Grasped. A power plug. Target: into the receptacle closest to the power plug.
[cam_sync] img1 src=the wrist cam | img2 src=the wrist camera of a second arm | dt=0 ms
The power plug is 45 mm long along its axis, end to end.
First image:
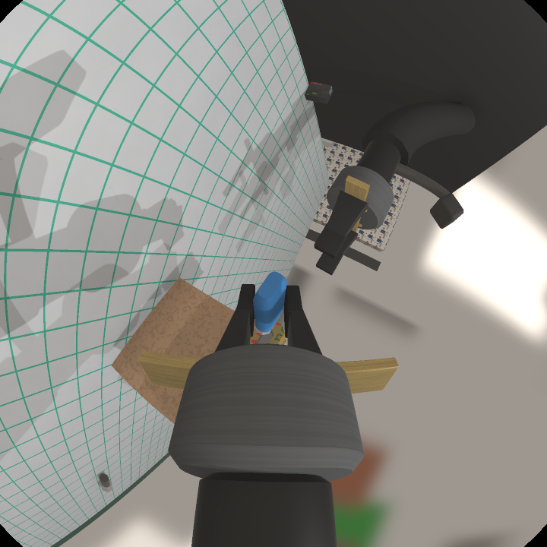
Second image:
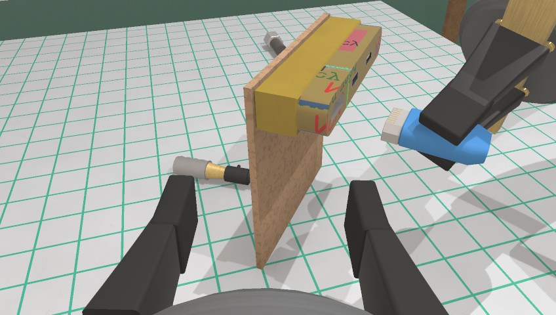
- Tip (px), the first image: (269, 321)
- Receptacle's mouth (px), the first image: (263, 341)
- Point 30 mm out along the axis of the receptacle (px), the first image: (263, 328)
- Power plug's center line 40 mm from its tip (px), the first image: (270, 289)
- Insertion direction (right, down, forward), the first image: [-0.04, 0.54, 0.84]
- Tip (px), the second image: (388, 121)
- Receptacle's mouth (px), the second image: (338, 105)
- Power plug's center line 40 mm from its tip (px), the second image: (475, 144)
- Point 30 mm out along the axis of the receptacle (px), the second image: (396, 116)
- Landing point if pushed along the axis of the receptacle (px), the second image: (334, 111)
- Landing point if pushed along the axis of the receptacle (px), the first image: (268, 334)
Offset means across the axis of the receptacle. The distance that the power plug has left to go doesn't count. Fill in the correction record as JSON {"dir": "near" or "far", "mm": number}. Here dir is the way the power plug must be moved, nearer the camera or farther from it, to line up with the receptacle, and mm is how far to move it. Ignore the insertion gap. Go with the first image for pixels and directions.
{"dir": "near", "mm": 6}
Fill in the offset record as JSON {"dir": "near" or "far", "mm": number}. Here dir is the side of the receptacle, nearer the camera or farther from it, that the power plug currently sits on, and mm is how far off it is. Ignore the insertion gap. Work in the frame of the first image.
{"dir": "far", "mm": 6}
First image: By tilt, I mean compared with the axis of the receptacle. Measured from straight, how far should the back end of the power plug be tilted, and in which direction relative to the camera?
4°, toward the camera
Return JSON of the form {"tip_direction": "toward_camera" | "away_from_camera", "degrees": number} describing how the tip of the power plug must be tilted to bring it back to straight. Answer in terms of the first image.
{"tip_direction": "away_from_camera", "degrees": 4}
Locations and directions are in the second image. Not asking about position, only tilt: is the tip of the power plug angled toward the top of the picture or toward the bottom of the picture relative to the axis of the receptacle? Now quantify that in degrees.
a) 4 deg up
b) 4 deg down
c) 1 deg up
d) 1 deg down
a
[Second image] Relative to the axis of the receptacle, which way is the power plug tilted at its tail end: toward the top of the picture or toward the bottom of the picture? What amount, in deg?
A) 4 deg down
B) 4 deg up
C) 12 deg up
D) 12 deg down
A
